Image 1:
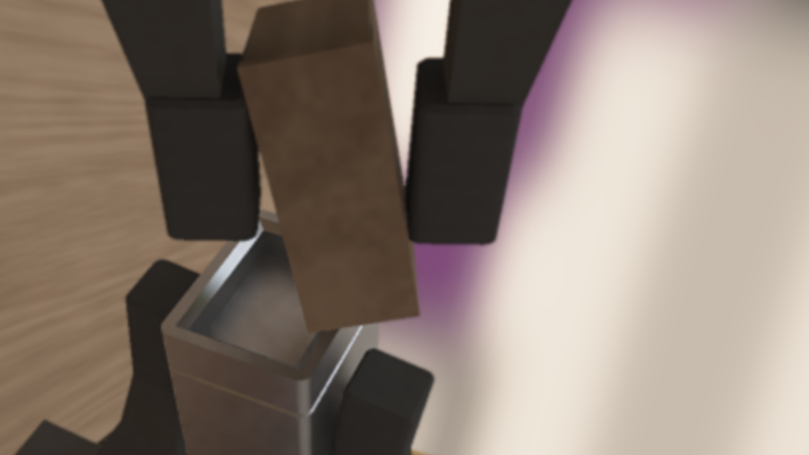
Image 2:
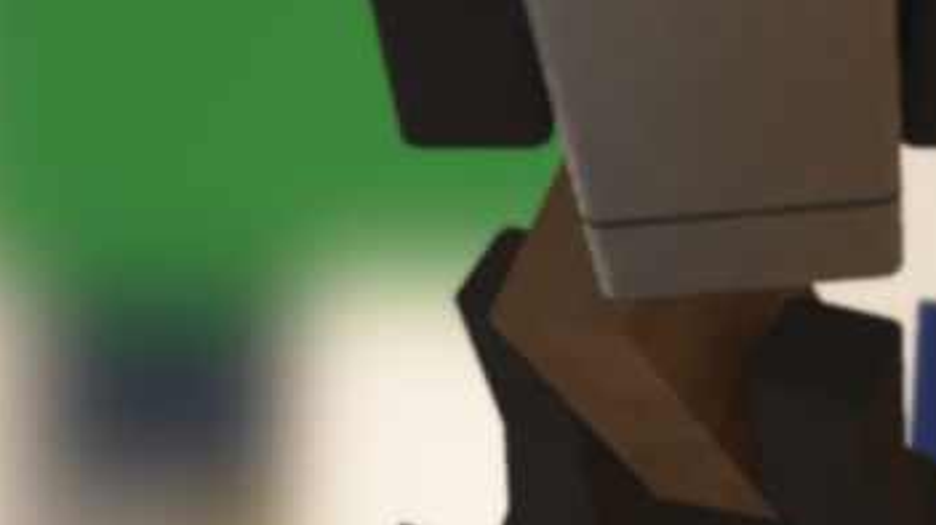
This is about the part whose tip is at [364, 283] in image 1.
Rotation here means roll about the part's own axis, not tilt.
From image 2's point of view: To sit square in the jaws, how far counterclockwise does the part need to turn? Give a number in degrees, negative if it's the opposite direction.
-1
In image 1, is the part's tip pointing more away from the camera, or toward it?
Away
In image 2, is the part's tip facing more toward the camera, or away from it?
Toward
